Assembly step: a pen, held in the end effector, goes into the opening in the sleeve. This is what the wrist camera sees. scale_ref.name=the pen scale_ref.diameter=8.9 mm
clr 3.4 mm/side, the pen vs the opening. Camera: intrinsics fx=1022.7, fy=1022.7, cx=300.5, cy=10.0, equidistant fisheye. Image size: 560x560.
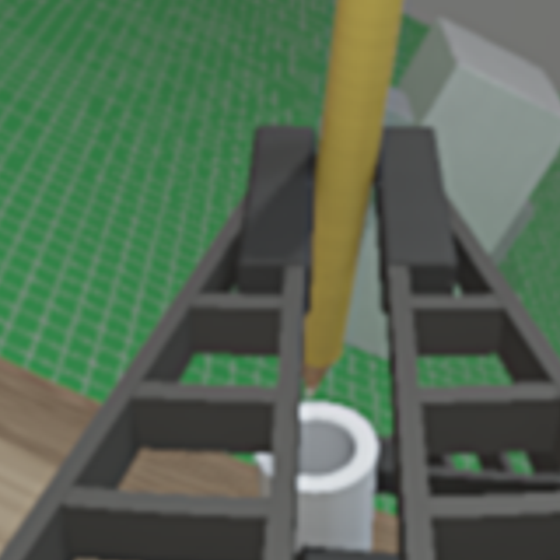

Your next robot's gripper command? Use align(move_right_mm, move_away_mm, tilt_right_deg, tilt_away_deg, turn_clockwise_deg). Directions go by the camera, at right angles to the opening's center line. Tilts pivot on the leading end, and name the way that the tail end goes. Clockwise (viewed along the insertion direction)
align(1.1, -2.4, -6, 8, 0)
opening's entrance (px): (316, 445)
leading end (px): (310, 395)
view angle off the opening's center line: 42°
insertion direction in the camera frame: [0.01, 0.91, 0.40]
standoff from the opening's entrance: 12 mm
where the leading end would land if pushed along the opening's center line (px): (310, 437)
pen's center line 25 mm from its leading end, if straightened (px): (309, 295)
